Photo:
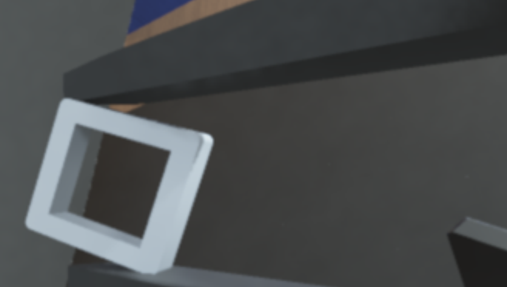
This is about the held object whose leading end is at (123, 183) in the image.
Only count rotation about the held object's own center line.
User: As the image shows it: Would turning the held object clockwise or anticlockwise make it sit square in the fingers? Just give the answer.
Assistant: Anticlockwise
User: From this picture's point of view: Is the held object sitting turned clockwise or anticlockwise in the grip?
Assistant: Clockwise
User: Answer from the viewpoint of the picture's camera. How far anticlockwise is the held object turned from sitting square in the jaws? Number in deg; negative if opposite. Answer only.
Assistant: -19
